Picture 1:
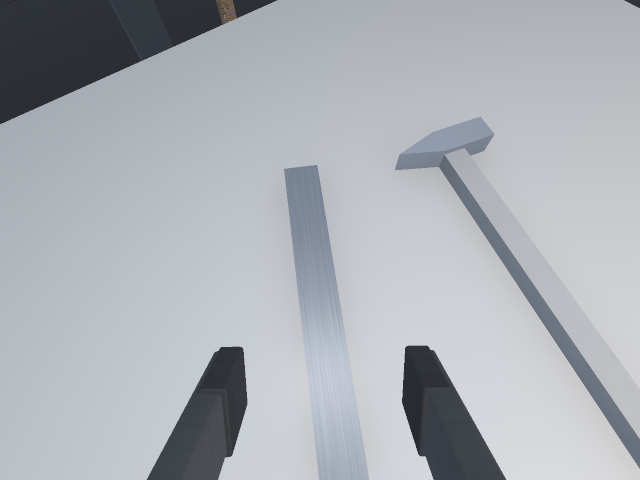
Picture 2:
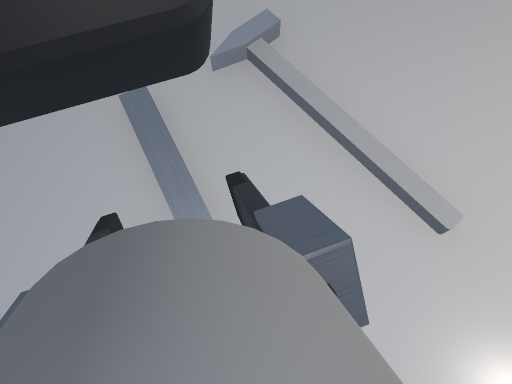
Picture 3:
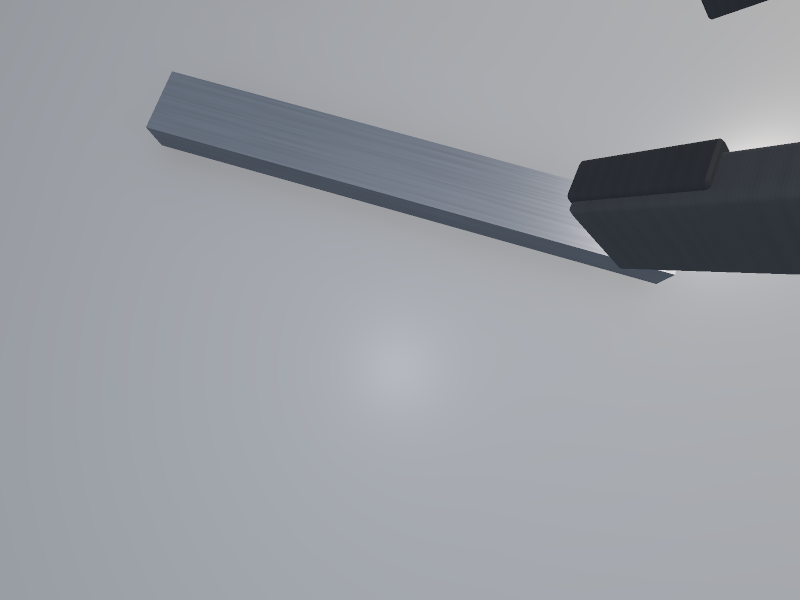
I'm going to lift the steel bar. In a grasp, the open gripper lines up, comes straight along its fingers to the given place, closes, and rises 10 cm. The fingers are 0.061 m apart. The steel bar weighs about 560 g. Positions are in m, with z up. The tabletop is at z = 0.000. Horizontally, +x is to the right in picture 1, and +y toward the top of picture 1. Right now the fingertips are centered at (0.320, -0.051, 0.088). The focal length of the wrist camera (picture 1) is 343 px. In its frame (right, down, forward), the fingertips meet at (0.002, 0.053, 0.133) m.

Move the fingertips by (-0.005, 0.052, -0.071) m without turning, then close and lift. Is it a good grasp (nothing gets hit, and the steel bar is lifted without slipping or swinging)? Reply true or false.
true
